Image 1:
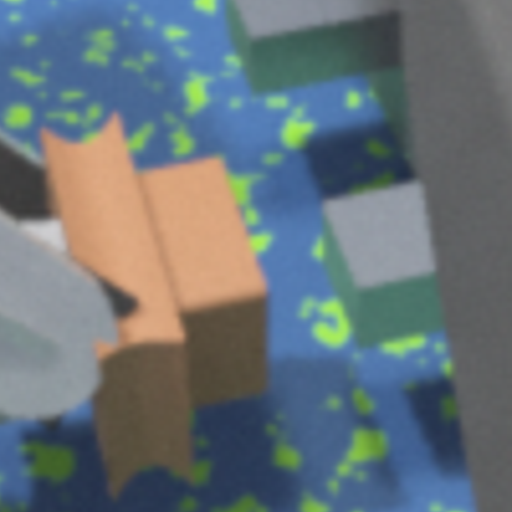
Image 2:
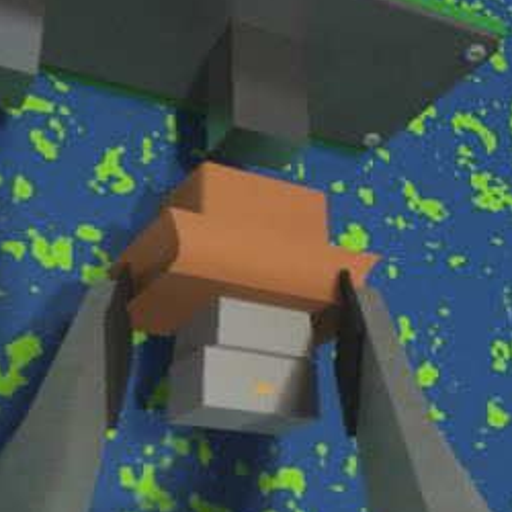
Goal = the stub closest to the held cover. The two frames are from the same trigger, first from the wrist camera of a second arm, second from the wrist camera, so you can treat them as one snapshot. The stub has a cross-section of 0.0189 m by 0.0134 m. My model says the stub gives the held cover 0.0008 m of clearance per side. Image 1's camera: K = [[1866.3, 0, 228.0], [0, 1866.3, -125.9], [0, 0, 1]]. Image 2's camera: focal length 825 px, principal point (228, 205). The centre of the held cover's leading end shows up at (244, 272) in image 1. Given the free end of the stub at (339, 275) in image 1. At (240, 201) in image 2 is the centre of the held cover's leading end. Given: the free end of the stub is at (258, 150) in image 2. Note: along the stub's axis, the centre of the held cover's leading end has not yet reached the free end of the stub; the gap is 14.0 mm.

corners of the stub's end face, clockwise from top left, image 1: (321, 202), (358, 288), (358, 350), (322, 263)
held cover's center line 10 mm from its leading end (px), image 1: (181, 285)
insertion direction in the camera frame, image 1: [0.97, -0.17, 0.19]
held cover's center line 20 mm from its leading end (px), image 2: (241, 288)
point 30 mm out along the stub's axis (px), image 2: (262, 274)
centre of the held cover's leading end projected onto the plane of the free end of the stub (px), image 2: (239, 145)
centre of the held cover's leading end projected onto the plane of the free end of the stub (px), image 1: (330, 253)

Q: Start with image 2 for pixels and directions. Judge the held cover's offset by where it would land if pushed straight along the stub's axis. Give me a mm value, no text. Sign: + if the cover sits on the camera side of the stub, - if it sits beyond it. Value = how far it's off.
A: 2.3

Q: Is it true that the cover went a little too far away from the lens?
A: No

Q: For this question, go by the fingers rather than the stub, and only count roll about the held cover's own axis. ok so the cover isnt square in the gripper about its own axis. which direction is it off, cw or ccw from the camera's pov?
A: cw

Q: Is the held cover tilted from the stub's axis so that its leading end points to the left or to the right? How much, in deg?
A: 0°

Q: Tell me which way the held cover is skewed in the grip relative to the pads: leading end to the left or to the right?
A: left

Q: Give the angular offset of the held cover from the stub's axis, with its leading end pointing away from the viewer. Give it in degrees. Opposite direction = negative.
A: 0

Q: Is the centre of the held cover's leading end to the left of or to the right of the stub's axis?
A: left

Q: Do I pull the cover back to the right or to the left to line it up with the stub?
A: right

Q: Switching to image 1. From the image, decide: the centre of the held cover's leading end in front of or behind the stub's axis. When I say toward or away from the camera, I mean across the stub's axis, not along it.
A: behind

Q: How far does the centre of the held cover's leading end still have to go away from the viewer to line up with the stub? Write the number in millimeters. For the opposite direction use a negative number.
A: -3.2
